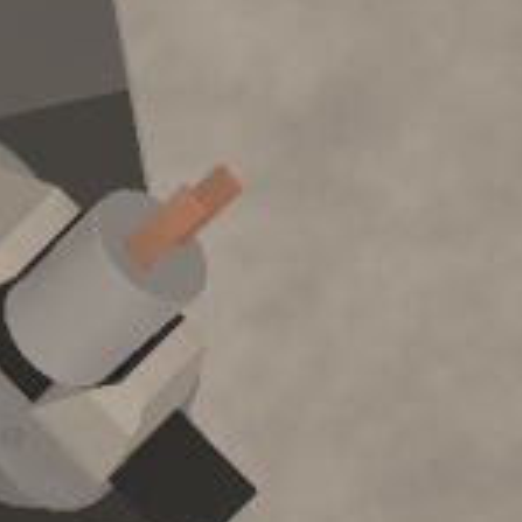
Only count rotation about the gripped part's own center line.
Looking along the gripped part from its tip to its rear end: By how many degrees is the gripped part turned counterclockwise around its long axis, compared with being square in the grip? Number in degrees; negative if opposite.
-13
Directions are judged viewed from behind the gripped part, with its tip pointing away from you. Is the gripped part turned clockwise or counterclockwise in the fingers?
counterclockwise
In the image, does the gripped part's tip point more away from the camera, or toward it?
toward
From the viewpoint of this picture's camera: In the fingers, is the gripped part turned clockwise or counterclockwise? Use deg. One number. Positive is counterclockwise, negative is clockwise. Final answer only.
-13
